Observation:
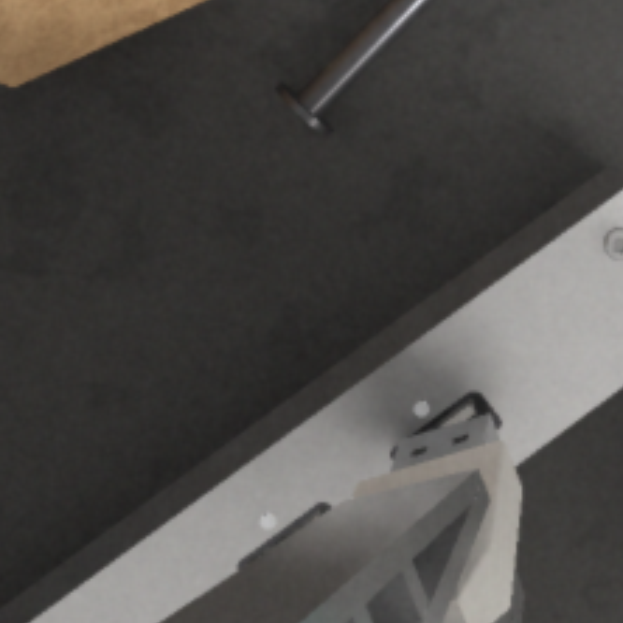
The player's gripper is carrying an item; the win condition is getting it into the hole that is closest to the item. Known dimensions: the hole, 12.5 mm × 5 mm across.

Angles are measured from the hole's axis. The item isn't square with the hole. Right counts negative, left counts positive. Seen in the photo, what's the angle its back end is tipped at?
10°
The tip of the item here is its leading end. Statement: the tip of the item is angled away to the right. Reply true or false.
true
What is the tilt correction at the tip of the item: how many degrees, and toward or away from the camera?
4° away from the camera
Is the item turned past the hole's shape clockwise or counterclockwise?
clockwise
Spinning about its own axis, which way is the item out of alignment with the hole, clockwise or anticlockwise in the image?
It's out clockwise.
